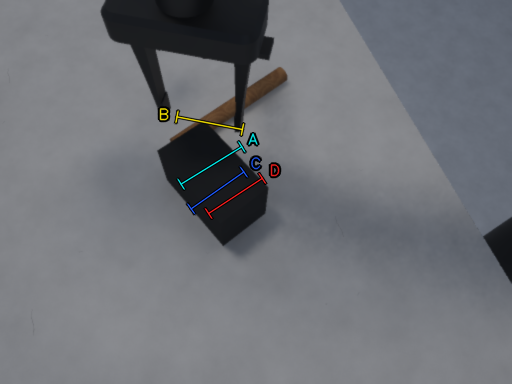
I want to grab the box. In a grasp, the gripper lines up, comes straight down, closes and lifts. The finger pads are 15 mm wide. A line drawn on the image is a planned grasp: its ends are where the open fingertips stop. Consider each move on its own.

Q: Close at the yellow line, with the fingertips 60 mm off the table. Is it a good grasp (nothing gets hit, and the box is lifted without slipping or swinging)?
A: No.

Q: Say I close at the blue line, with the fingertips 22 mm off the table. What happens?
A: It's held firmly, and lifts cleanly.
